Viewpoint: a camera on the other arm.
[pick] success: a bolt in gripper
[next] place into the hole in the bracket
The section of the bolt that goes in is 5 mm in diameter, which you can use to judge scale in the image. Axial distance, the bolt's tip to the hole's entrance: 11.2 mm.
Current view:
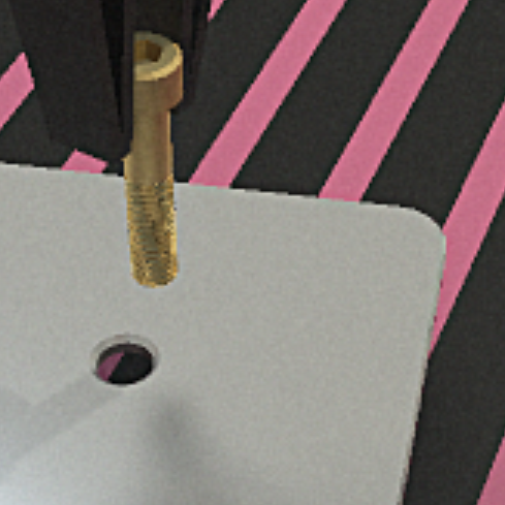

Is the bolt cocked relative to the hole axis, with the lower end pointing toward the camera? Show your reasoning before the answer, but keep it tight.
If it were straight, the bolt would be seen about 47° from end-on
It's seen about 48° from end-on
Its rear end leans 48 - 47 = 1° away from the camera, so its lower end points toward the camera
So: Yes

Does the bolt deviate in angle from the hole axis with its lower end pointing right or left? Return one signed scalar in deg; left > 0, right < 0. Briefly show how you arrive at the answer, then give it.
Lower end at (154, 273)
20 mm back along its center line: (145, 119)
If it were straight, that would be at (139, 123)
The difference has a component of 6.0 px right
At about 10.31 px/mm, that's 6.0 / 10.31 = 0.6 mm
Its rear end leans asin(0.6 / 20) = 2° that way, so its lower end points left
So: 2

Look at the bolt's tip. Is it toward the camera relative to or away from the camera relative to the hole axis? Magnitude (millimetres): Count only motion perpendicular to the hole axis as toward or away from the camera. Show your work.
Lower end at (154, 273), hole at (124, 359)
Gap along the axis ≈ 11.2 mm
Pushed straight in, it lands at (162, 346)
Its miss has a component of 8.6 px away from the camera
Scale that way ≈ 6.54 px/mm
Offset = 8.6 / 6.54 = 1.3 mm
So: Away, 1.3 mm
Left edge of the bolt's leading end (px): (131, 275)
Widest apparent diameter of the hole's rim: 58 px
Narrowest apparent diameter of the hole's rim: 42 px
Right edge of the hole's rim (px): (153, 356)
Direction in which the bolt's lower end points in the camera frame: [0.00, 0.71, 0.70]
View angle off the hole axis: 44 deg
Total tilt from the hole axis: 3 deg
